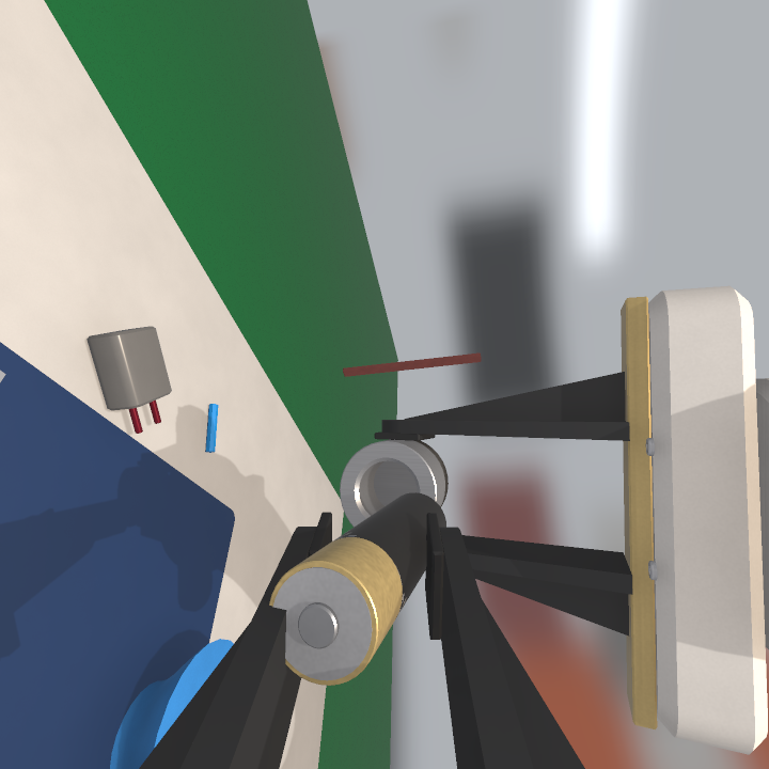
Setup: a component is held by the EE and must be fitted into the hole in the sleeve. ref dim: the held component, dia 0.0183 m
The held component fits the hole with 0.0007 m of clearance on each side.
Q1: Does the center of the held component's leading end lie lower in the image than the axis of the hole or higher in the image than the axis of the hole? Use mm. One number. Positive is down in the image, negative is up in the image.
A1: 7.0

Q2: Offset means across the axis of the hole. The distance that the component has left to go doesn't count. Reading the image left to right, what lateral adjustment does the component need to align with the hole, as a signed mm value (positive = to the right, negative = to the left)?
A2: -11.7 mm

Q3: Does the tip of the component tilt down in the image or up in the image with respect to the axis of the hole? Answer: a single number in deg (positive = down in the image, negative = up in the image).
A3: 0

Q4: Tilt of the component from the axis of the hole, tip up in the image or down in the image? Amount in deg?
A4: 0 degrees
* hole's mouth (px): (386,492)
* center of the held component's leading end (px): (415,524)
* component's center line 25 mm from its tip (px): (392,548)
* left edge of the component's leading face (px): (385,522)
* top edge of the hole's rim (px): (386,461)
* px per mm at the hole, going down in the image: 3.2
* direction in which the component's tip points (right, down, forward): [0.26, 0.07, 0.96]
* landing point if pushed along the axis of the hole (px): (422,516)
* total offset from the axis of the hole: 13.7 mm
